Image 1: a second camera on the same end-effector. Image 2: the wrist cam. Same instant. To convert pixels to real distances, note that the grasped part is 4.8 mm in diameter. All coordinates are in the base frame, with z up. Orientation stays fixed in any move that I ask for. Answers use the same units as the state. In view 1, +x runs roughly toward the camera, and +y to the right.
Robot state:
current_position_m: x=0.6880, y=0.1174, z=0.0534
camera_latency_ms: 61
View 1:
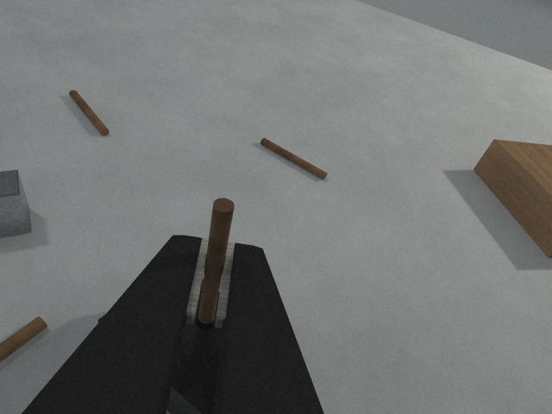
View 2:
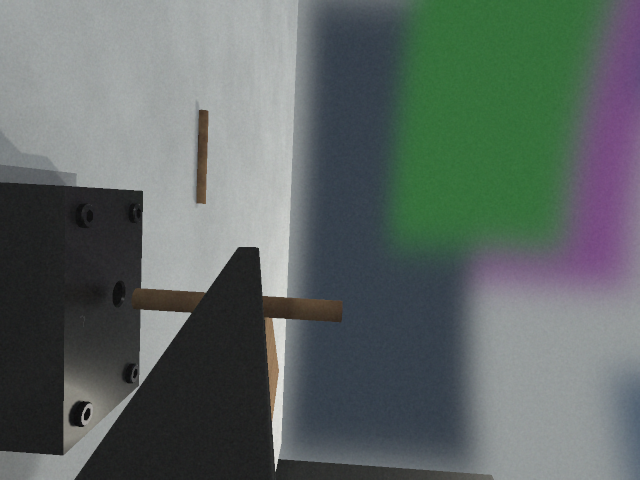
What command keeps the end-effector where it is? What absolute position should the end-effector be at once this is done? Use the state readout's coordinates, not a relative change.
x=0.6880, y=0.1174, z=0.0534
